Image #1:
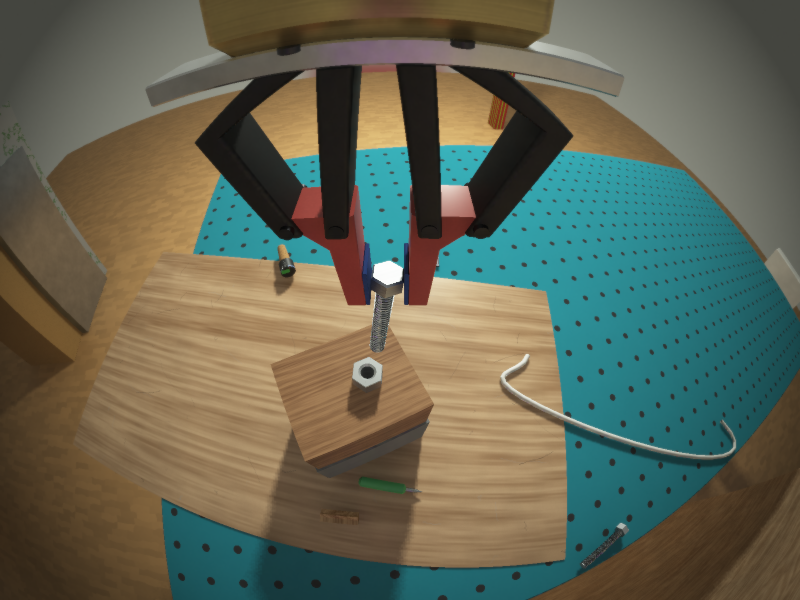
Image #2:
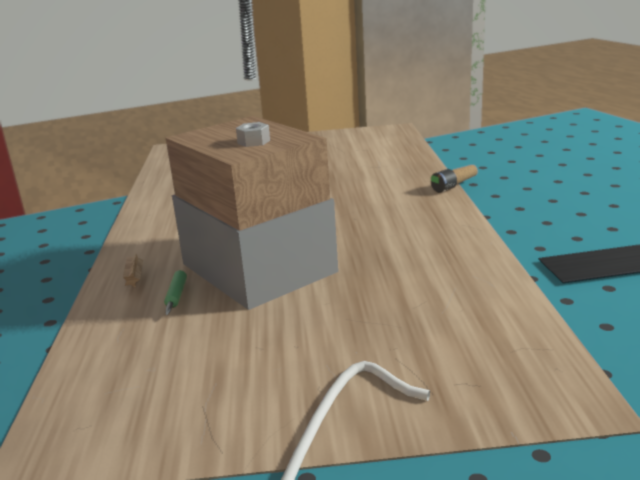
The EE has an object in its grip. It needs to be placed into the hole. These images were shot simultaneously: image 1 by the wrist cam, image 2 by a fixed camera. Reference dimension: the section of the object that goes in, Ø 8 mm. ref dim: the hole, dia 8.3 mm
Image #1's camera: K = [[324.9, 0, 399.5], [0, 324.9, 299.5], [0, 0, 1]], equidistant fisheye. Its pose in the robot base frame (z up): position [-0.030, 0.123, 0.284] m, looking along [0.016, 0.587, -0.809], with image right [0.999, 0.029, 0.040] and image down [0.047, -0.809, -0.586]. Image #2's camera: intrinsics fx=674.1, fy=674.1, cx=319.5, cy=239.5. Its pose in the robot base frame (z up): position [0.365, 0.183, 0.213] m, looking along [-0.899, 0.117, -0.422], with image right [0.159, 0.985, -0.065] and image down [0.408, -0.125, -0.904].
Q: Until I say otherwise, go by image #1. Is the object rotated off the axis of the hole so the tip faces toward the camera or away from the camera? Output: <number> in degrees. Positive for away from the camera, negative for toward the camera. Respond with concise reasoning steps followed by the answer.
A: Tip at (377, 346)
50 mm back along its center line: (386, 284)
If it were straight, that would be at (374, 286)
The difference has a component of 2.5 px away from the camera
At about 1.99 px/mm, that's 2.5 / 1.99 = 1.3 mm
Its tail end leans asin(1.3 / 50) = 1° that way, so its tip points toward the camera
Answer: -1
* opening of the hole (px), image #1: (367, 371)
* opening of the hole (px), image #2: (252, 126)
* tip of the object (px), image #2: (250, 78)
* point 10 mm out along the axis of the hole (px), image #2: (250, 110)
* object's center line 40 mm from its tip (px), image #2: (245, 8)
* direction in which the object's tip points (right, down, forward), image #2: [0.01, 0.87, 0.50]
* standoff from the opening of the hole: 30.3 mm
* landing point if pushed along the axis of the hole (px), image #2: (255, 128)
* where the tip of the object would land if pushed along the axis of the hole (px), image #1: (378, 369)
